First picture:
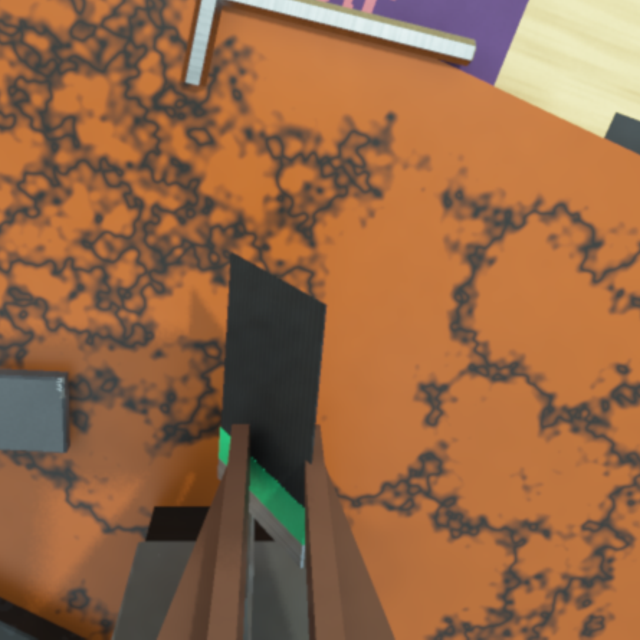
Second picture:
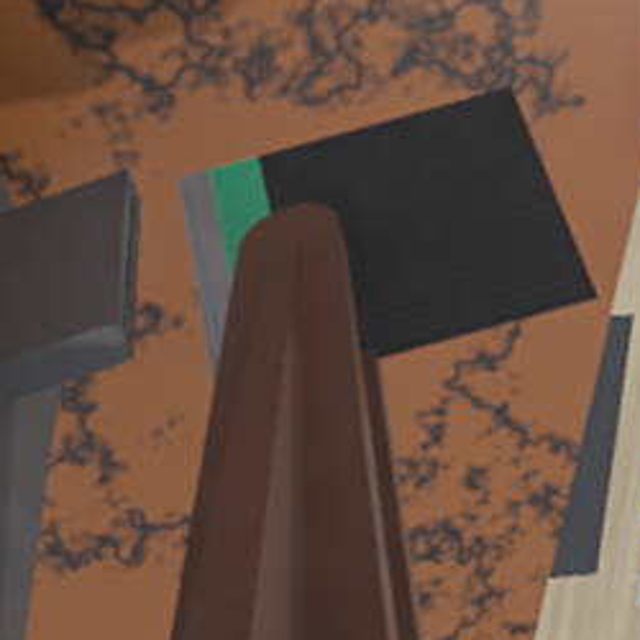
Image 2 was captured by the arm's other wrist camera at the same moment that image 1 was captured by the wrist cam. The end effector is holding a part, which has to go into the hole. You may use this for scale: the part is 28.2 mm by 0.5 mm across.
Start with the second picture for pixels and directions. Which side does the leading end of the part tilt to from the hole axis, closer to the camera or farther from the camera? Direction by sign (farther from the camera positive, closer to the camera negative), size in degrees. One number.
-2
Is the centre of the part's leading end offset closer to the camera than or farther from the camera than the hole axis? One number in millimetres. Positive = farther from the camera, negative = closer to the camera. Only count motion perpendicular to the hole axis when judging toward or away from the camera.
-2.3
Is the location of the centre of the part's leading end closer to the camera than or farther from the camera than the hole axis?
closer
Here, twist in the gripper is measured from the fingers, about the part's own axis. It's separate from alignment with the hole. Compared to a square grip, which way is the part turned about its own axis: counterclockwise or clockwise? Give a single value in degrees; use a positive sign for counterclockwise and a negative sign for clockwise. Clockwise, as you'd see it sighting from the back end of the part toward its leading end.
+30
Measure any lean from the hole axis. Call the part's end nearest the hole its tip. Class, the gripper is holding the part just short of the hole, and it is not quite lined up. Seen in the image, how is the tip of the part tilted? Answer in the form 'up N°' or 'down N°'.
up 3°
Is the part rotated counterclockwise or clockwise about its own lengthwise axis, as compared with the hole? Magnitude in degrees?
30° counterclockwise
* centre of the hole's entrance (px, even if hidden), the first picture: (236, 535)
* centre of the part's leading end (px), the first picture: (256, 518)
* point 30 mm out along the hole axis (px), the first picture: (233, 375)
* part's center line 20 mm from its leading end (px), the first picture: (264, 408)
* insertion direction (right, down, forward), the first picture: [0.00, 0.96, 0.29]
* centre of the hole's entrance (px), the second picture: (130, 253)
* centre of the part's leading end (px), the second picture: (196, 284)
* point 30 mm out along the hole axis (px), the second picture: (374, 169)
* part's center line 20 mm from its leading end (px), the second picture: (366, 236)
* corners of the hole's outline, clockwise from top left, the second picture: (132, 189), (135, 195), (127, 330), (124, 323)
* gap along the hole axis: 6.6 mm
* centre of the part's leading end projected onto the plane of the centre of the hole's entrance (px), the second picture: (140, 303)
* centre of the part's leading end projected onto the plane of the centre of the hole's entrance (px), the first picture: (256, 552)
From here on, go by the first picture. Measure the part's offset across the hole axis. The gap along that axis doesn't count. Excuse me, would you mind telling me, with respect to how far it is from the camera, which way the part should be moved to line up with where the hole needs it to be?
Farther from the camera
